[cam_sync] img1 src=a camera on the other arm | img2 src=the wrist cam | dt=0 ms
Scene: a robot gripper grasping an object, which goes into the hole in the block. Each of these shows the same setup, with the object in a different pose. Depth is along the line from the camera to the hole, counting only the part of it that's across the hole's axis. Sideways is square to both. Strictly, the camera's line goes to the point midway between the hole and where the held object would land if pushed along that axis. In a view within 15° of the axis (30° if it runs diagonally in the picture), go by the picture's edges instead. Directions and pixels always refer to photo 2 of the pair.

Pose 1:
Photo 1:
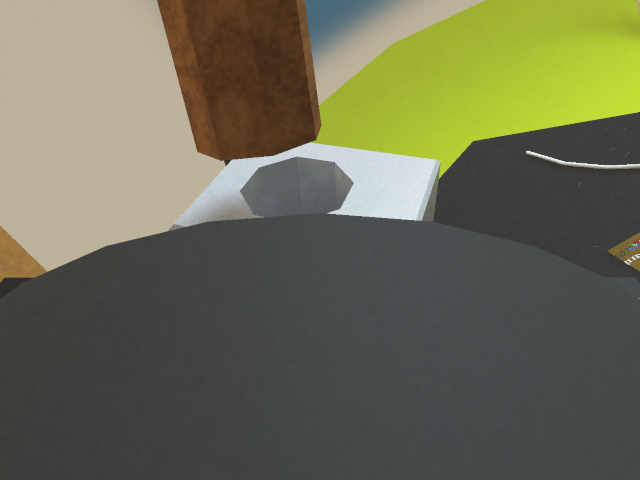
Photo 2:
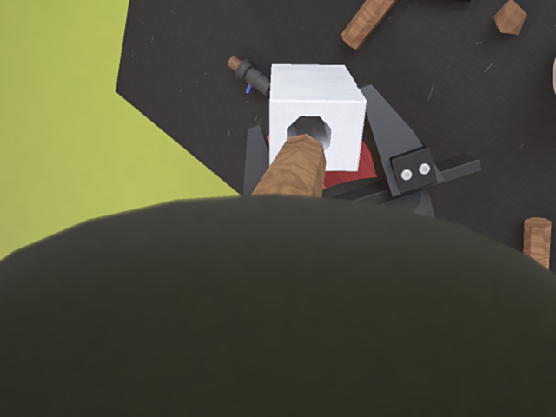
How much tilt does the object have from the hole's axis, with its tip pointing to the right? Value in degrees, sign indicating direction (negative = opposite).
+6
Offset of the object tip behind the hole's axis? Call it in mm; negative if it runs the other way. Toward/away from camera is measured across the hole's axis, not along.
+3.6

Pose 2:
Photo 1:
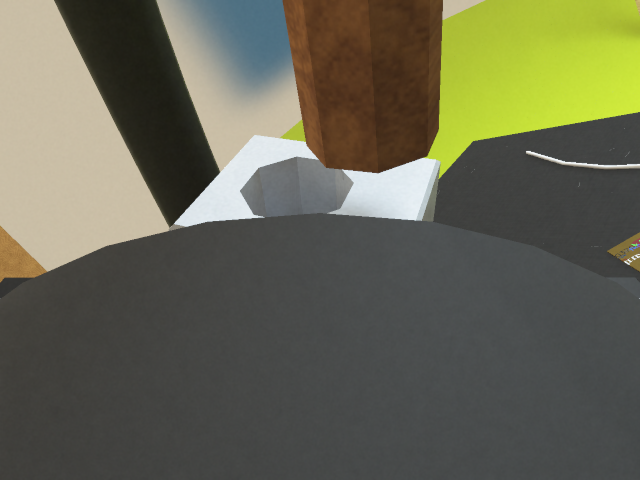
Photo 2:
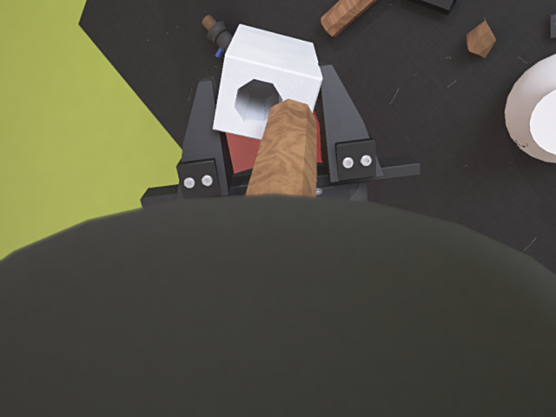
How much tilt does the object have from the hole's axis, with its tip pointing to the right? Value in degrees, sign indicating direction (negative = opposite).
+4
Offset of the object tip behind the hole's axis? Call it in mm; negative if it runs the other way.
+3.2

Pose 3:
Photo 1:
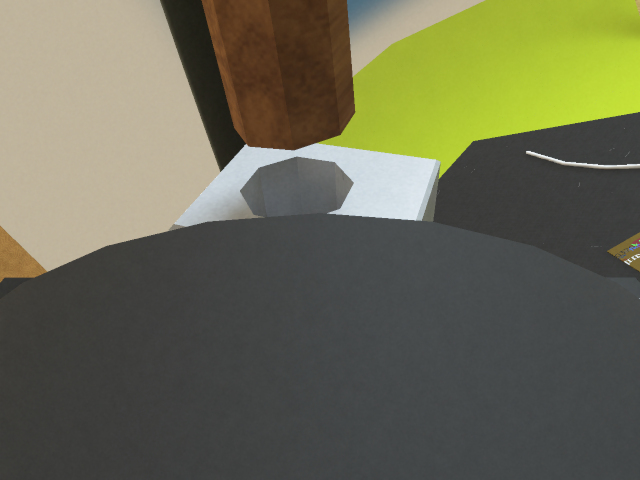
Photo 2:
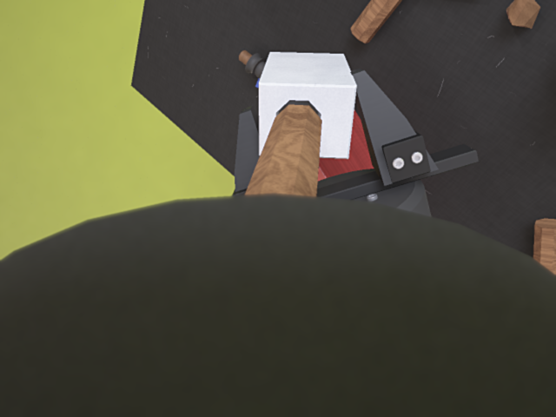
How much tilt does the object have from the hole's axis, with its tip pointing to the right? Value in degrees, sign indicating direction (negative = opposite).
+4
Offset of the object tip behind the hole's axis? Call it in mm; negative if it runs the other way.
-1.8

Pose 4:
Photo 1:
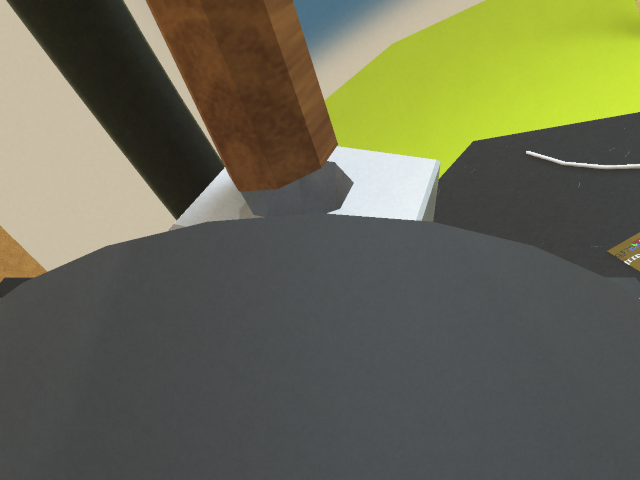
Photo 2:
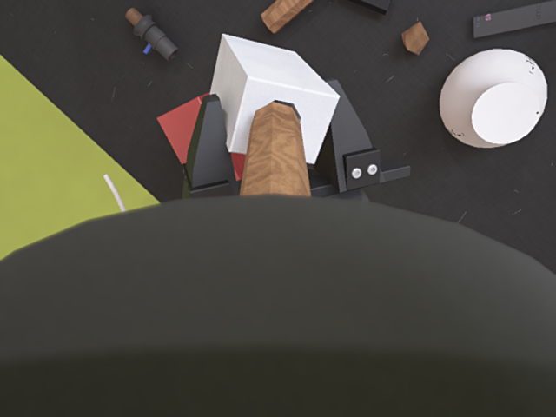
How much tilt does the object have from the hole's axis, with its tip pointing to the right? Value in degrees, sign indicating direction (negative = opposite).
+10
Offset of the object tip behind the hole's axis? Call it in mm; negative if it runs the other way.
-1.9
